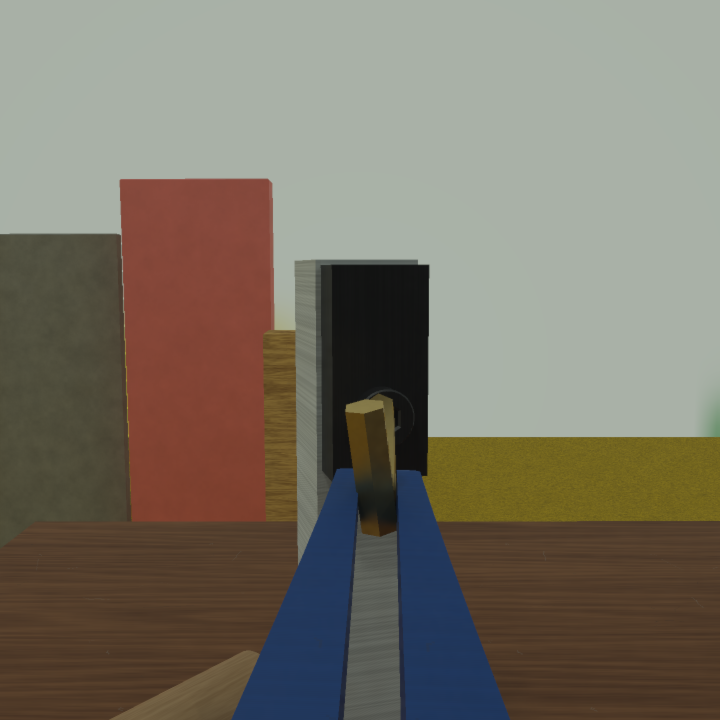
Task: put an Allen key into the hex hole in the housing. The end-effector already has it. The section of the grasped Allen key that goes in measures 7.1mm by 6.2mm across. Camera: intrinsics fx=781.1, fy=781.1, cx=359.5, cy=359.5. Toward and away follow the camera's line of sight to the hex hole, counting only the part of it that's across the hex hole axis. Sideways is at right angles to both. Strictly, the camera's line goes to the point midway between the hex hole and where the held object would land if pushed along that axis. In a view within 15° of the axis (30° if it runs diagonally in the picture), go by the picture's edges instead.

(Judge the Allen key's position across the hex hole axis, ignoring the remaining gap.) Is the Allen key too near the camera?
Yes
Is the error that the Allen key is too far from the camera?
No
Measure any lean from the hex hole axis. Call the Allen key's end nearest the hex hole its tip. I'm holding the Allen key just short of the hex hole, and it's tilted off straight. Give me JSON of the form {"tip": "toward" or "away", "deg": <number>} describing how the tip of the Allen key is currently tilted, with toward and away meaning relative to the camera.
{"tip": "away", "deg": 9.9}
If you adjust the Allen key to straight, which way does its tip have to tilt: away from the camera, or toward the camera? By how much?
Toward the camera, 9.9 degrees
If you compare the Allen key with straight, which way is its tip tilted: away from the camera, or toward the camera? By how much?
Away from the camera, 9.9 degrees
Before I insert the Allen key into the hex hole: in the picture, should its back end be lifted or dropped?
Lifted
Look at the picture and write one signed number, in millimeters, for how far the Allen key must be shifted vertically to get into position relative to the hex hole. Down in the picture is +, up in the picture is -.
+1.8 mm
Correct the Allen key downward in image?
Yes
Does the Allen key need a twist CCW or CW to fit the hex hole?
It needs an 8.1° twist CW.
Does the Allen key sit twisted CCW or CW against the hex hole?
It sits twisted 8.1° CCW.
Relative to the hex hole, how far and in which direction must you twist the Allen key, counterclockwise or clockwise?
Twist it 8.1° clockwise.
